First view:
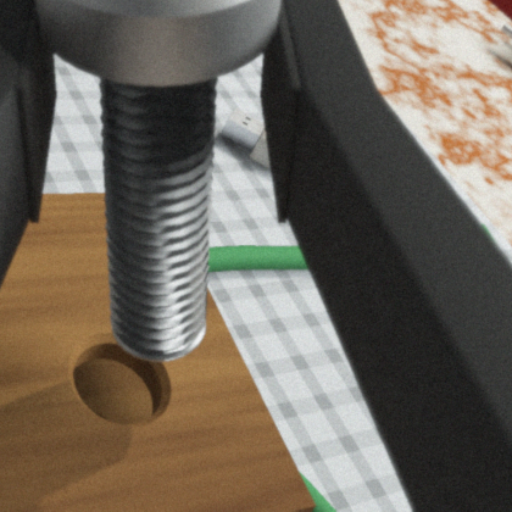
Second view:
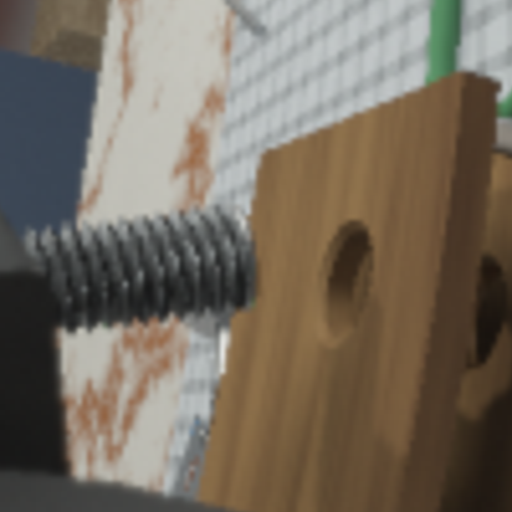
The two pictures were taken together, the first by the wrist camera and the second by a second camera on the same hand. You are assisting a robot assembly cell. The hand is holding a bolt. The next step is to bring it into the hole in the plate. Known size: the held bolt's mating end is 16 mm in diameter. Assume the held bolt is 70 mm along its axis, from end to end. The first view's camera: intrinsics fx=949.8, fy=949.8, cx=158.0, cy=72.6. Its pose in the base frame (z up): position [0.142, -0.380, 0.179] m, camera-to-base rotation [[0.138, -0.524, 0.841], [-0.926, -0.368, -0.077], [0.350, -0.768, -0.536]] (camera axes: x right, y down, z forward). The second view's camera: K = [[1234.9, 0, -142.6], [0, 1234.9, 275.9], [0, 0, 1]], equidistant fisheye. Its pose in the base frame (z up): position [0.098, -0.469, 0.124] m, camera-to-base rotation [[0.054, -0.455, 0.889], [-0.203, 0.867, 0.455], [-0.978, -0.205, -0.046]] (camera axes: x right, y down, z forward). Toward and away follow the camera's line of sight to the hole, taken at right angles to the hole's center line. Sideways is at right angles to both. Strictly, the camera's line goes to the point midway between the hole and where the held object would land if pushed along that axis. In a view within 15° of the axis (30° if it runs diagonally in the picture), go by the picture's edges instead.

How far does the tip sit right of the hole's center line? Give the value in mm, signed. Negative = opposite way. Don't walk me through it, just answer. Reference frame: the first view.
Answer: 1.2
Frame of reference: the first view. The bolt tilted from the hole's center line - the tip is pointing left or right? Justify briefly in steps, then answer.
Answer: Tip at [158, 324]
50 mm back along its center line: [158, 75]
If it were straight, that would be at [287, 93]
The difference has a component of 119.9 px left
At about 7.47 px/mm, that's 119.9 / 7.47 = 16.1 mm
Its back end leans asin(16.1 / 50) = 19° that way, so its tip points right
Answer: right
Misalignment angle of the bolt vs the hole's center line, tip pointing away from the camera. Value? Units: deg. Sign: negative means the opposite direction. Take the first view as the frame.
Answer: 9
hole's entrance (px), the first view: [120, 377]
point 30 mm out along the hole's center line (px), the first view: [183, 263]
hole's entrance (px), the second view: [342, 283]
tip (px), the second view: [243, 256]
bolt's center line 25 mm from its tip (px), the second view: [69, 280]
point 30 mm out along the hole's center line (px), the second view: [150, 239]
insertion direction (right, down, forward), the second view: [0.98, 0.20, 0.05]
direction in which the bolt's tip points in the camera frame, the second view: [0.99, -0.13, -0.06]
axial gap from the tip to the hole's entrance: 16.5 mm
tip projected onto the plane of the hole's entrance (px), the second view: [346, 280]
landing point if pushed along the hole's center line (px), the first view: [124, 384]
